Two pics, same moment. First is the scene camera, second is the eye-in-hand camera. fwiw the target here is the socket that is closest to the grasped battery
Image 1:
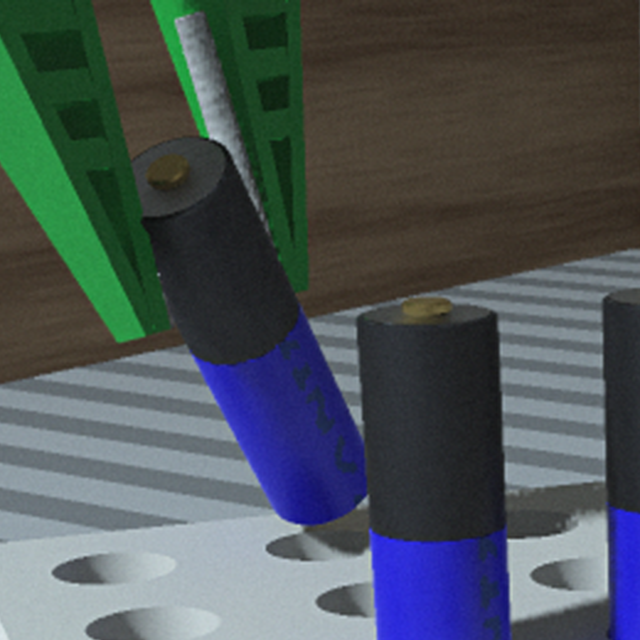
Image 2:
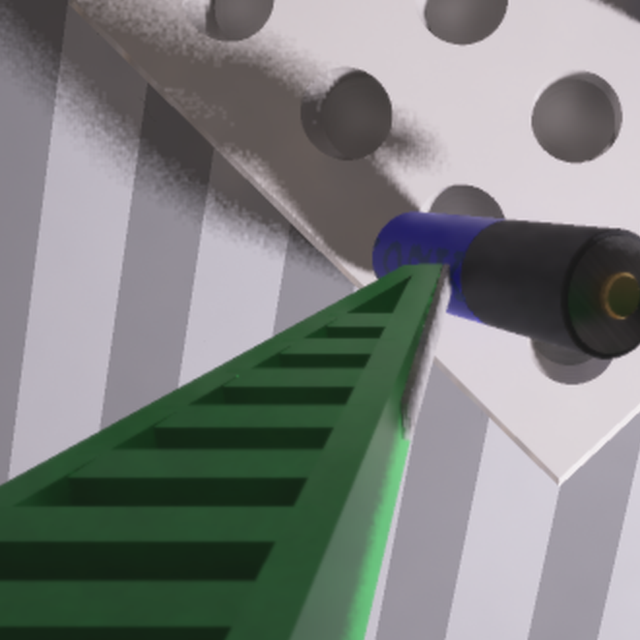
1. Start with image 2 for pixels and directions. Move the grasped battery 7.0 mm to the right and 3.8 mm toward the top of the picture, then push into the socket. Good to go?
No. Swing the grasped battery's back end 35° to the left, pivoting on its leading end. Then make that move, and slide it straight in.

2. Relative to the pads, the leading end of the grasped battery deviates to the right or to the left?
Left

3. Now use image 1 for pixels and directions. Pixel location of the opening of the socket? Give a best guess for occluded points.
(324, 545)

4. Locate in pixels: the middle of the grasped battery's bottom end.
(323, 485)

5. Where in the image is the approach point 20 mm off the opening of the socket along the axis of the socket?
(313, 387)

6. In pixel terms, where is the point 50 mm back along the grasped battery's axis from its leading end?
(170, 176)

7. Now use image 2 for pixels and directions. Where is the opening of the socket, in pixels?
(461, 229)

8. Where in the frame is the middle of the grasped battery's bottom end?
(413, 256)

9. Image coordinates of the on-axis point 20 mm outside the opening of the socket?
(447, 240)

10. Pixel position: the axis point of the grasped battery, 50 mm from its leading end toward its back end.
(616, 294)

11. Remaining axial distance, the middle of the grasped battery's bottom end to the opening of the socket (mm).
5.8 mm

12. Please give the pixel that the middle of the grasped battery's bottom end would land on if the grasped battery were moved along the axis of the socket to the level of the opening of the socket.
(419, 252)

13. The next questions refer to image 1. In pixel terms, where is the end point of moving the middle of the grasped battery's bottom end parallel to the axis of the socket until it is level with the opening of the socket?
(326, 529)

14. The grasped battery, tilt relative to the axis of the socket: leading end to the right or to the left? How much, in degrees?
Right, 17°

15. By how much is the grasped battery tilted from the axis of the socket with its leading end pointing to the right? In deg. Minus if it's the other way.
+17

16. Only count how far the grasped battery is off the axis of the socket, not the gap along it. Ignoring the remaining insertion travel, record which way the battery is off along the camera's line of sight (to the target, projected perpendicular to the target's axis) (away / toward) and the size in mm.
Away, 8.0 mm
